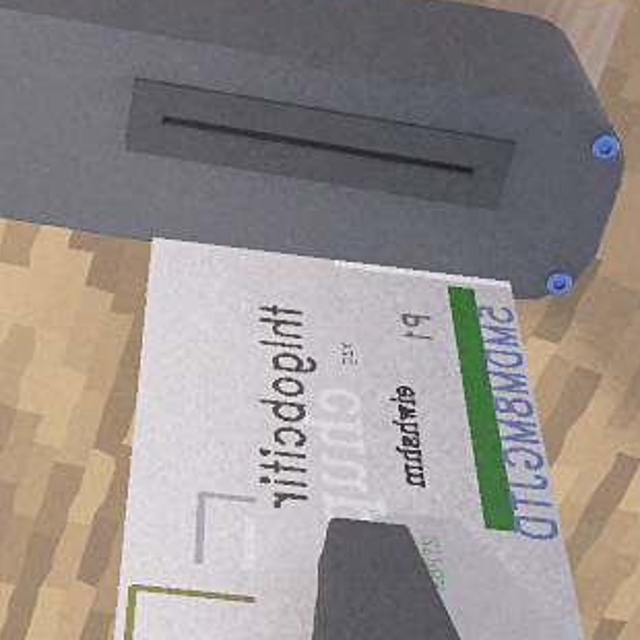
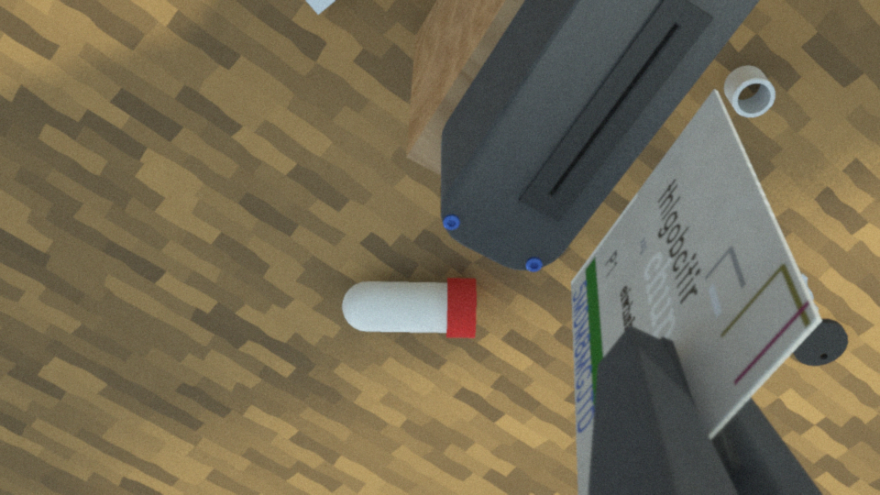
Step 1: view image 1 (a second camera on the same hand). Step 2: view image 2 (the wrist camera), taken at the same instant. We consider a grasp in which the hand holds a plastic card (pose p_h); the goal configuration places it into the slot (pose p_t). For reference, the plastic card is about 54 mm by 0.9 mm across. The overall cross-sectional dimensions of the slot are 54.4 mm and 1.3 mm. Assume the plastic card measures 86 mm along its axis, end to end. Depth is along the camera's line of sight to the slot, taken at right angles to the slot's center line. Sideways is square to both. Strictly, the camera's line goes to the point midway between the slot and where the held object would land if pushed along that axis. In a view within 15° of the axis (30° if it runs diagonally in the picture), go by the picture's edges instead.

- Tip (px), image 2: (639, 191)
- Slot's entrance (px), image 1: (320, 147)
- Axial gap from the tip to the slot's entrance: 41.4 mm
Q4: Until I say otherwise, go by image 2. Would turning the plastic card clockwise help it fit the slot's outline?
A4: Yes.
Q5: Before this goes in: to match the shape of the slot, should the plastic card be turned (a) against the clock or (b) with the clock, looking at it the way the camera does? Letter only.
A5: b
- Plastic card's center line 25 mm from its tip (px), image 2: (650, 247)
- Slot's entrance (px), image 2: (611, 114)
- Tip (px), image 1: (332, 261)
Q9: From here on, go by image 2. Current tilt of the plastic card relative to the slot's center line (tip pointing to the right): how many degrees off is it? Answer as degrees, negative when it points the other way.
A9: 4.1
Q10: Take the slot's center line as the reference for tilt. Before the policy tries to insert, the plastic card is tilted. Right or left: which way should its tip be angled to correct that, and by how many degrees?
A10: Left, 4.1 degrees
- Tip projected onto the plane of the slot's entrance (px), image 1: (319, 147)
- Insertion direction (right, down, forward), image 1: [0.00, -0.56, 0.83]
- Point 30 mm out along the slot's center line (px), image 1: (329, 227)
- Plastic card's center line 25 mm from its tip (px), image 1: (338, 365)
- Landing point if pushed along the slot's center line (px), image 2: (611, 114)
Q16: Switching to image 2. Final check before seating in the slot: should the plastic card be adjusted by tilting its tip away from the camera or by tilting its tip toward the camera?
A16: It should be adjusted by tilting its tip 5.0° toward the camera.
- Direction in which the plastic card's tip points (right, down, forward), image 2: [0.10, -0.48, 0.87]
